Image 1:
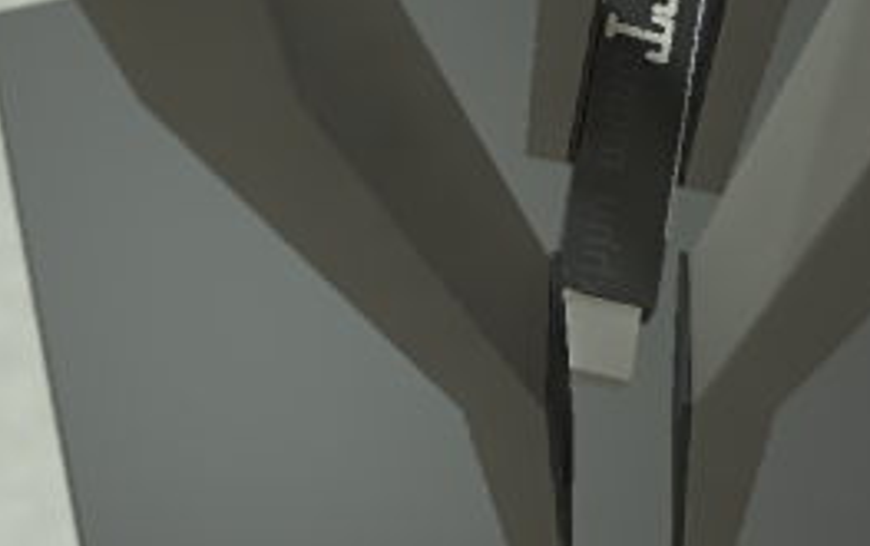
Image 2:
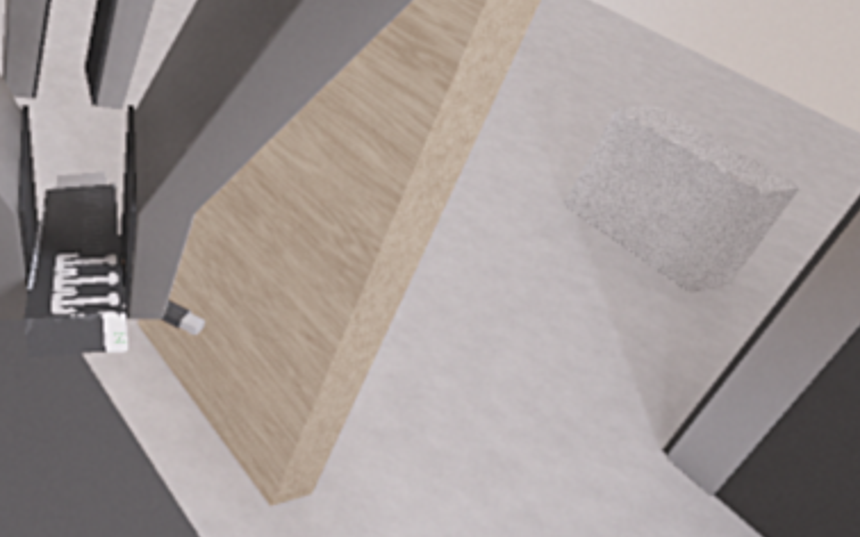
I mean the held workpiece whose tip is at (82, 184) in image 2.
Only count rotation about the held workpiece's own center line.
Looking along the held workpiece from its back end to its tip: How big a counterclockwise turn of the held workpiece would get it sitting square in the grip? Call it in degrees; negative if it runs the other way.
-5
